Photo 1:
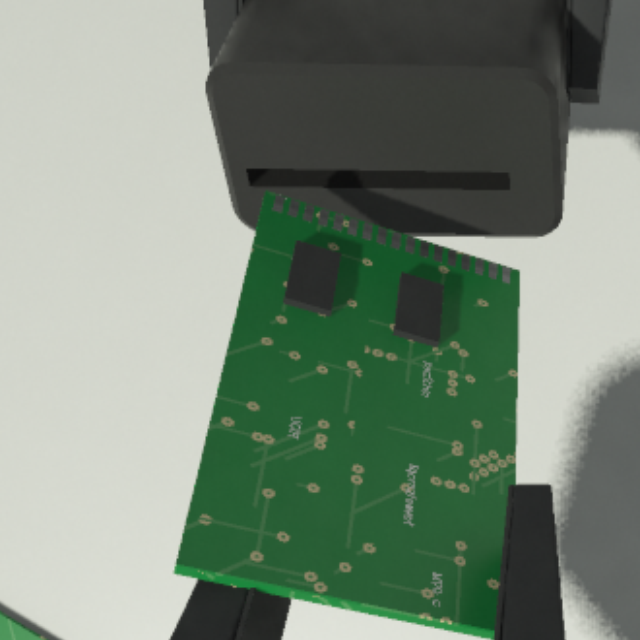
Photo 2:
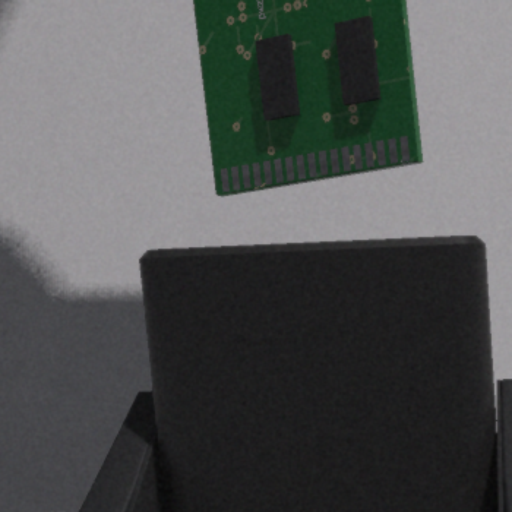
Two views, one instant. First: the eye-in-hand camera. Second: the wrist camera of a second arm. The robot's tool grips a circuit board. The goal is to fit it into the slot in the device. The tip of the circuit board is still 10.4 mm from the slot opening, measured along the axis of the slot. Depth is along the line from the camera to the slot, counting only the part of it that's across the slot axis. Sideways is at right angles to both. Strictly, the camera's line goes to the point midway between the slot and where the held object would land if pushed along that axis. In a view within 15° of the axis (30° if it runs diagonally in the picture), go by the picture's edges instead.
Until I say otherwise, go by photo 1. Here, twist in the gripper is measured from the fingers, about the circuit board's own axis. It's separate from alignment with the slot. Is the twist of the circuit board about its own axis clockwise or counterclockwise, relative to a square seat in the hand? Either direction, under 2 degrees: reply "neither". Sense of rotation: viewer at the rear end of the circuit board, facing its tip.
Clockwise
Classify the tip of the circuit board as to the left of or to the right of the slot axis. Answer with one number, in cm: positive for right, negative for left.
0.40
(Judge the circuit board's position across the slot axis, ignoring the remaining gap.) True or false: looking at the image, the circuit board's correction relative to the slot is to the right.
False
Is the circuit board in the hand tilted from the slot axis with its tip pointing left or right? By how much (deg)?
Left, 4 degrees
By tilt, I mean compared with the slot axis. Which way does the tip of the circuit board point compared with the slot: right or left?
Left
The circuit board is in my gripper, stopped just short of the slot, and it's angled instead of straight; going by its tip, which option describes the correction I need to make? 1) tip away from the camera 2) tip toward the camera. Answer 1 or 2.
1
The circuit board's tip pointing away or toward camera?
toward
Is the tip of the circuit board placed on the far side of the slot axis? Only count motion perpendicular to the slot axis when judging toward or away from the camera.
Yes
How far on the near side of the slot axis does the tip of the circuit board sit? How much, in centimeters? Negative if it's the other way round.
-0.16
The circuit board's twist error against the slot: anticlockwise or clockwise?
The twist error is clockwise.
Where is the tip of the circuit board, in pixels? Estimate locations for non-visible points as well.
(395, 235)
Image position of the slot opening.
(379, 179)
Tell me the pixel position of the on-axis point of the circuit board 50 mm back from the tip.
(363, 493)
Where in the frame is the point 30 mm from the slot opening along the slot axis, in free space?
(348, 298)
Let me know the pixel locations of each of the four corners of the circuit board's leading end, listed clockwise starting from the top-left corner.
(265, 189), (520, 269), (516, 277), (263, 198)
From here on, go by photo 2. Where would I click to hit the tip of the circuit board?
(316, 180)
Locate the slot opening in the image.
(340, 246)
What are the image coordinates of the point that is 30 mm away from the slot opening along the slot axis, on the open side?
(324, 43)
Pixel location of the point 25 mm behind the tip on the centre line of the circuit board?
(298, 15)
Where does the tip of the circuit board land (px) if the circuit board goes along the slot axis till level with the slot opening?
(321, 247)
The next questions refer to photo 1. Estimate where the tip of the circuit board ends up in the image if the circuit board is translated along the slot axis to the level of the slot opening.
(404, 197)
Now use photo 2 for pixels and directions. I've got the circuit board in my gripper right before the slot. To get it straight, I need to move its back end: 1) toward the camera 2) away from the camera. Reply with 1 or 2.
1
